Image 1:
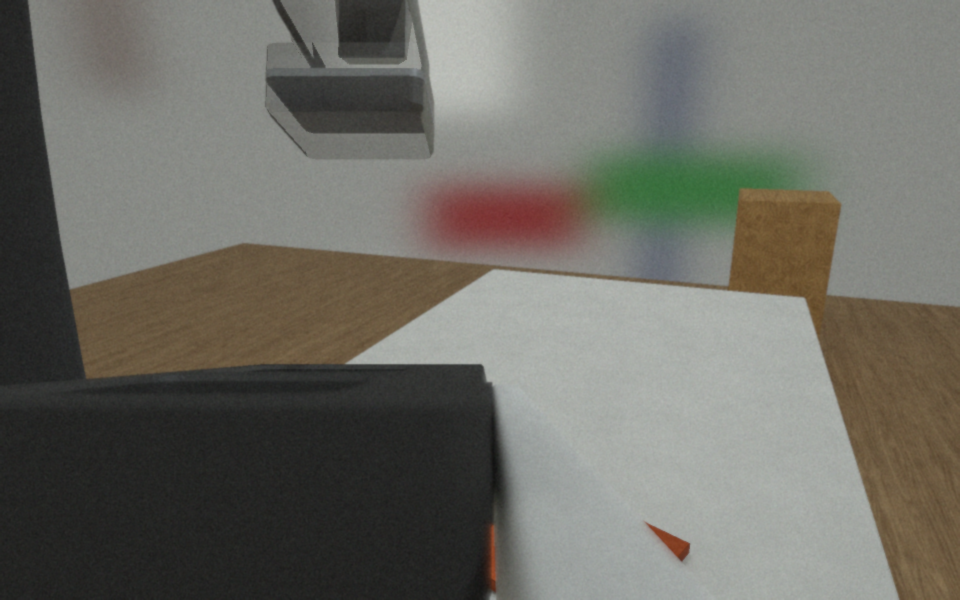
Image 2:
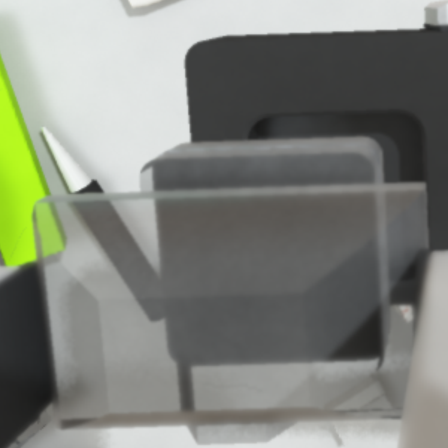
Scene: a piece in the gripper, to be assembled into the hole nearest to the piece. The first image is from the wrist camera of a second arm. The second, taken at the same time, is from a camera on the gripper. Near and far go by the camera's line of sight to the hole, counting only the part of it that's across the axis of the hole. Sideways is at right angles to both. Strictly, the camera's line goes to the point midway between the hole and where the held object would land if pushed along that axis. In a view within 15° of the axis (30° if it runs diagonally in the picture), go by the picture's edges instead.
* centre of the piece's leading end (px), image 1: [358, 138]
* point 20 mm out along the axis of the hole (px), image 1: [325, 271]
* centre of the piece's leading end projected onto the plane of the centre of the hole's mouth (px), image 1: [354, 367]
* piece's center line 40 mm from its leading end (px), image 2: [206, 352]
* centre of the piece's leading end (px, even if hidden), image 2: [283, 240]
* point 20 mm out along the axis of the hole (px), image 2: [322, 228]
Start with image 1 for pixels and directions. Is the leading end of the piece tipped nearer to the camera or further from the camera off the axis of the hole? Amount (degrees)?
0°
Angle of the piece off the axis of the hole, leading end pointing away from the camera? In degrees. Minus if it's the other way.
0
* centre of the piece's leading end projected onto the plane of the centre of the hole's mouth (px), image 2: [330, 171]
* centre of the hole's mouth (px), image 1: [323, 367]
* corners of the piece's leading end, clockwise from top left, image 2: [176, 146], [377, 139], [387, 331], [192, 338]
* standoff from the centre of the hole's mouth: 49.0 mm
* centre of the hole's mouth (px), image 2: [337, 201]
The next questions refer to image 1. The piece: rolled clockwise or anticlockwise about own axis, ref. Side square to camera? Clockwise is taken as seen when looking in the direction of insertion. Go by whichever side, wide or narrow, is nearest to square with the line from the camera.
clockwise
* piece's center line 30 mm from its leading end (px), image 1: [360, 4]
